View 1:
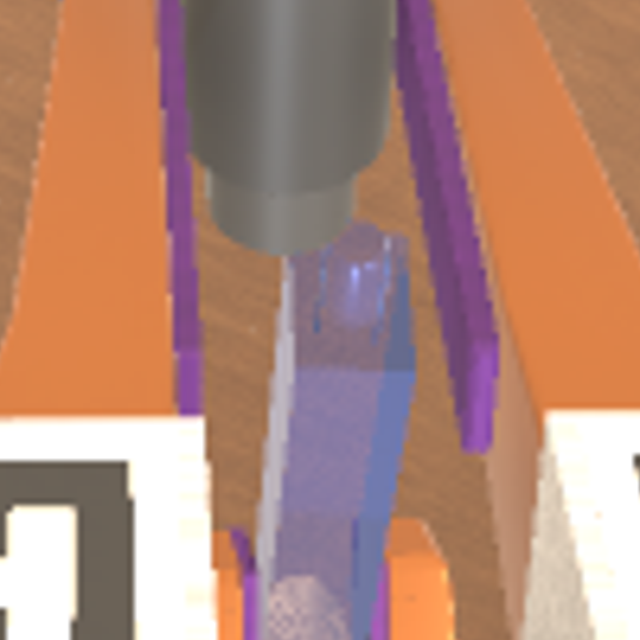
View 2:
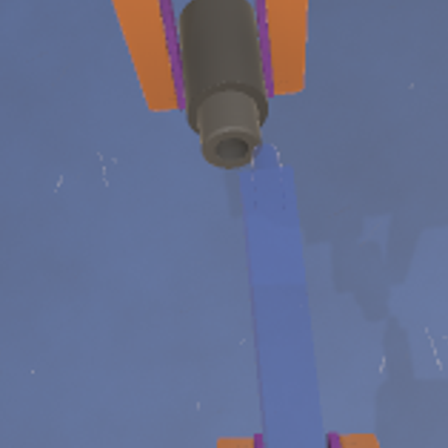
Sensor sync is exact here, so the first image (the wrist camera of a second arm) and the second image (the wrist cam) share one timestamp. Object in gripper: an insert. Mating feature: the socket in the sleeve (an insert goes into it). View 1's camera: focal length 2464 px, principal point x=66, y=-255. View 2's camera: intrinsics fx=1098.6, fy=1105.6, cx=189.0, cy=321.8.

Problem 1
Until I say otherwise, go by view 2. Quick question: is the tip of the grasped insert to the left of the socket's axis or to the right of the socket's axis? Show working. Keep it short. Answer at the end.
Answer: Leading end at x=264, y=150, socket at x=231, y=150
Gap along the axis ≈ 1.8 mm
Pushed straight in, it lands at x=263, y=139
Its miss has a component of 32.3 px to the right
Scale that way ≈ 7.87 px/mm
Offset = 32.3 / 7.87 = 4.1 mm
Answer: Right
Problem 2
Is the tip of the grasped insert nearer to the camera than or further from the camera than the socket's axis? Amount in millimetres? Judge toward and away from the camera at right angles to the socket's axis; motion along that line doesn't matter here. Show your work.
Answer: View 2: leading end at x=264, y=150, socket at x=231, y=150
View 1: leading end at x=358, y=241, socket at x=280, y=203
Let g be the gap along the axis, d the offset away from view 2's camera, and s the offset to the right in view 2
s ≈ 4.1 mm
In view 2 it looks 0.5 mm out along the axis: 0.74 g + 0.67 d - 0.01 s = 0.5
In view 1 it looks 1.8 mm out along the axis: 0.67 g - 0.74 d - 0.07 s = 1.8
Solving: g = 1.8 mm, d = -1.2 mm
Answer: 1.2 mm nearer
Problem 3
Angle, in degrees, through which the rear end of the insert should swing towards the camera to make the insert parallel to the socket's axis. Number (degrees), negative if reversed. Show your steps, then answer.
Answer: Leading end at x=264, y=150
30 mm back along its center line: x=287, y=369
If it were straight, that would be at x=292, y=352
The difference has a component of 18.0 px further from the camera
At about 4.63 px/mm, that's 18.0 / 4.63 = 3.9 mm
Its rear end leans asin(3.9 / 30) = 7° that way, so its leading end points nearer to the camera
Answer: 7
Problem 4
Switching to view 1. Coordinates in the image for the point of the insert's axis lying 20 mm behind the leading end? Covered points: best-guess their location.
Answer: x=332, y=436
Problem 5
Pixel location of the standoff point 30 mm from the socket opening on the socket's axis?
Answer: x=270, y=544
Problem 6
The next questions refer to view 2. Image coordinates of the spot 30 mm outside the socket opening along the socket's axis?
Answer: x=255, y=349
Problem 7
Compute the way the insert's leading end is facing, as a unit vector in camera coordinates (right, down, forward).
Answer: [-0.06, -0.90, 0.44]
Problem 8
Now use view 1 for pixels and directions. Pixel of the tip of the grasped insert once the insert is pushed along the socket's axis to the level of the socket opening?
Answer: x=360, y=218
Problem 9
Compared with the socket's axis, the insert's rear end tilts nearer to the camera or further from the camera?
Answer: Further
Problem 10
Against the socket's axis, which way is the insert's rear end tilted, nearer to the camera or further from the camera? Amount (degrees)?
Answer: 7° further
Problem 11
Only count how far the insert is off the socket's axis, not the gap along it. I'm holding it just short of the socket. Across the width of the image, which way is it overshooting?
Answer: To the right.
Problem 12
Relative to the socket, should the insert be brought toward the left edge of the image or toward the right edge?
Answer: It should be brought toward the left edge.
